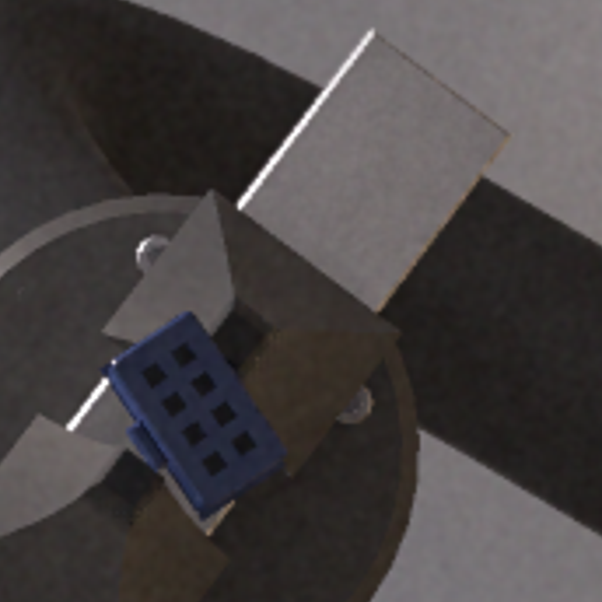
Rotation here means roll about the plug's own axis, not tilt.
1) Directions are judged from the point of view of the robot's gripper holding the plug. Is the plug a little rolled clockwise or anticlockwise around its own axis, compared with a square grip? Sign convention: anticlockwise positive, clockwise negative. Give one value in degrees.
19
